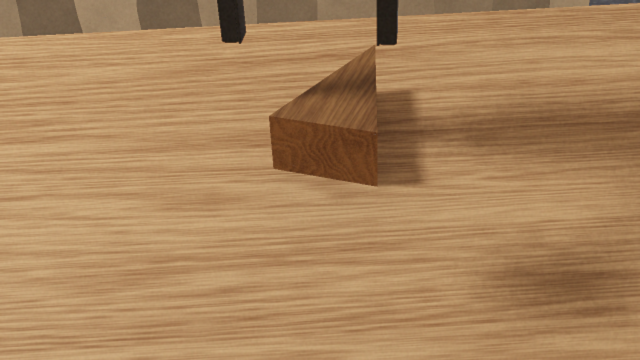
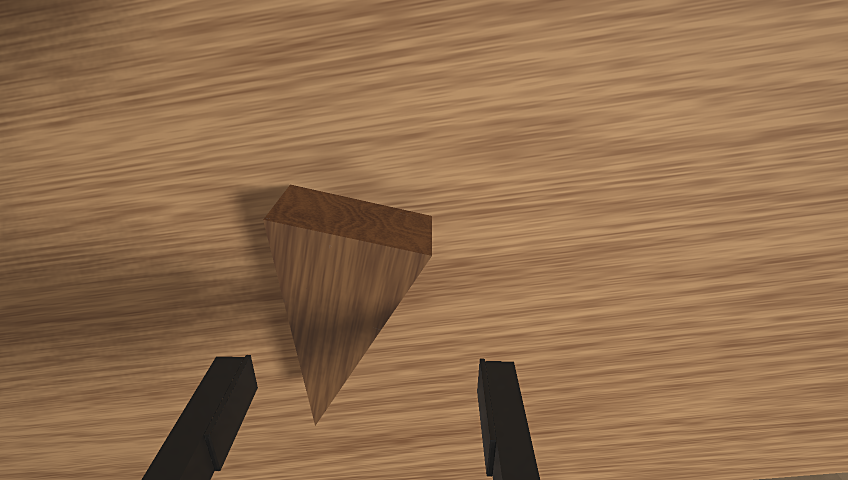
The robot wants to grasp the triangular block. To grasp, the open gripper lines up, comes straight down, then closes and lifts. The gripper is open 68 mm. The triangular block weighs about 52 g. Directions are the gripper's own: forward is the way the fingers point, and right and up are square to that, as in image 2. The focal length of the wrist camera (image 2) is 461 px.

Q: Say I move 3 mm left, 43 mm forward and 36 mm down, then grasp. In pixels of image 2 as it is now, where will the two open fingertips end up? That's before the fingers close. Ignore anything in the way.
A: (296, 361) and (457, 364)

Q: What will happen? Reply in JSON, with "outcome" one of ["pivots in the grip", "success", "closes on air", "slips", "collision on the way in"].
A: {"outcome": "success"}
